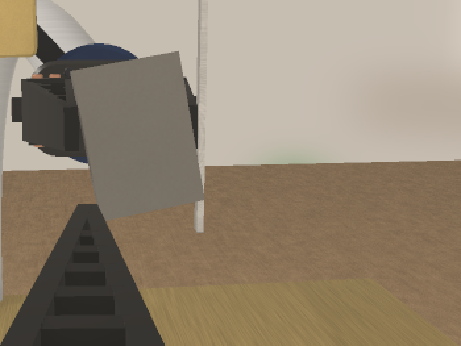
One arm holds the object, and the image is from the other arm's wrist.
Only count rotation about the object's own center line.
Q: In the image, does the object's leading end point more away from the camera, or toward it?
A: toward

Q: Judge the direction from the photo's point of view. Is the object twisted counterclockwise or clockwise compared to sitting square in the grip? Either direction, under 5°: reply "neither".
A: counterclockwise

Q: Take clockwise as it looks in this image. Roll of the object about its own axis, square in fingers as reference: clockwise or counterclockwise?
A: counterclockwise

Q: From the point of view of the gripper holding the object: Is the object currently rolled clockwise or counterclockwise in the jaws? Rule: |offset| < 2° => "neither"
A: clockwise

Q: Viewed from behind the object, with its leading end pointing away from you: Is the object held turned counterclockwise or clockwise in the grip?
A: clockwise
